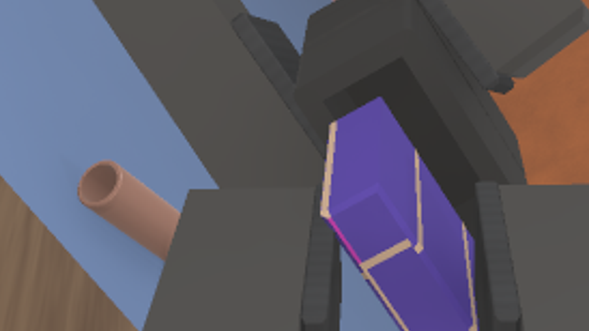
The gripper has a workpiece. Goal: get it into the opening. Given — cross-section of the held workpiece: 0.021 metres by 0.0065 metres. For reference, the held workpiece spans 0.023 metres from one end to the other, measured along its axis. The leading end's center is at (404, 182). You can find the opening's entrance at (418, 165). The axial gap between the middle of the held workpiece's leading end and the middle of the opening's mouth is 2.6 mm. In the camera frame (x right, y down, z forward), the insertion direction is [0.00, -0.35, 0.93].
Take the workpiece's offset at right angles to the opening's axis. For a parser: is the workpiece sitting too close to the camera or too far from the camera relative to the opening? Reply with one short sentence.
It is too far from the camera.
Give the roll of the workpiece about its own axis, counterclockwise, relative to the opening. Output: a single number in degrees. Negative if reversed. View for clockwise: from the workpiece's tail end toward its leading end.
0
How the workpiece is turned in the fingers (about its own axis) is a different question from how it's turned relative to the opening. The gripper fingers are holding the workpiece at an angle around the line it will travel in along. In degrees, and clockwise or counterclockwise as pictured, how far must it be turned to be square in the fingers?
30 degrees, clockwise
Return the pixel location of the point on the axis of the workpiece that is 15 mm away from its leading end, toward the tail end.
(405, 246)
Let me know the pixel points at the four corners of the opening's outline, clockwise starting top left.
(322, 100), (402, 56), (511, 228), (434, 268)
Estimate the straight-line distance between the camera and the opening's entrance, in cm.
14.7 cm
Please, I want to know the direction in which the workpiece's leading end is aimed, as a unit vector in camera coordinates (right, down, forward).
[0.00, -0.35, 0.94]
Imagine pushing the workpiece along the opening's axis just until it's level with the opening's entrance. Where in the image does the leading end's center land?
(403, 172)
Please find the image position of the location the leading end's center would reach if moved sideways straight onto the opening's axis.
(419, 175)
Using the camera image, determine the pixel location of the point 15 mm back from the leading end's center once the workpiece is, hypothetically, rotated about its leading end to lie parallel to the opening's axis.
(405, 246)
